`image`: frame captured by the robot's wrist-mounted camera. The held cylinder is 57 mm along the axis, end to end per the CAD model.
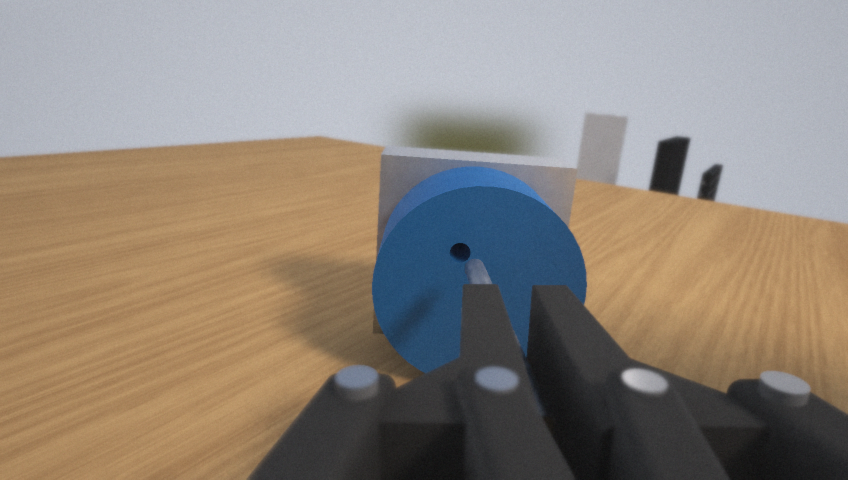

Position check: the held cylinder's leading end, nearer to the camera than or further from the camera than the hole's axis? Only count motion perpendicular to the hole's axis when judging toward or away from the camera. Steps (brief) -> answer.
Tip at (474, 268), hole at (460, 252)
Gap along the axis ≈ 9.8 mm
Pushed straight in, it lands at (471, 255)
Its miss has a component of 4.5 px further from the camera
Scale that way ≈ 3.63 px/mm
Offset = 4.5 / 3.63 = 1.2 mm
Answer: Further
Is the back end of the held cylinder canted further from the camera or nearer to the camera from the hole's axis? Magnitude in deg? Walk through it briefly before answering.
If it were straight, the held cylinder would be seen about 21° from end-on
It's seen about 26° from end-on
Its back end leans 26 - 21 = 5° further from the camera, so its tip points nearer to the camera
Answer: 5° further
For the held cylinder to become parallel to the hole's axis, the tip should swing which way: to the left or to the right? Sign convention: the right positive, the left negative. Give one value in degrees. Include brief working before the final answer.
Tip at (474, 268)
10 mm back along its center line: (481, 285)
If it were straight, that would be at (478, 283)
The difference has a component of 2.9 px to the right
At about 4.46 px/mm, that's 2.9 / 4.46 = 0.7 mm
Its back end leans asin(0.7 / 10) = 4° that way, so its tip points to the left
Answer: +4
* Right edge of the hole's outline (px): (470, 250)
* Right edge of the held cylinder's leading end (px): (484, 265)
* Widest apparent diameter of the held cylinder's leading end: 20 px
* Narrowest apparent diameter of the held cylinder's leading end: 18 px
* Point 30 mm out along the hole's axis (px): (468, 299)
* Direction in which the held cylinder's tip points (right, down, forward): [-0.08, -0.35, 0.93]
